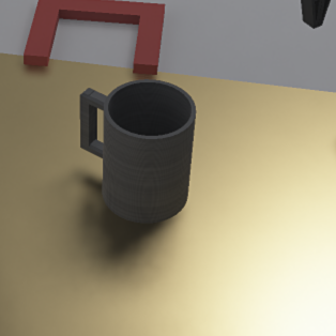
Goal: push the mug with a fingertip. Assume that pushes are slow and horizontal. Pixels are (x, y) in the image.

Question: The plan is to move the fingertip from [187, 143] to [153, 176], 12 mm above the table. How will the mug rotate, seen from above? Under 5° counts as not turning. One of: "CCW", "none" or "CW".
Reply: CW
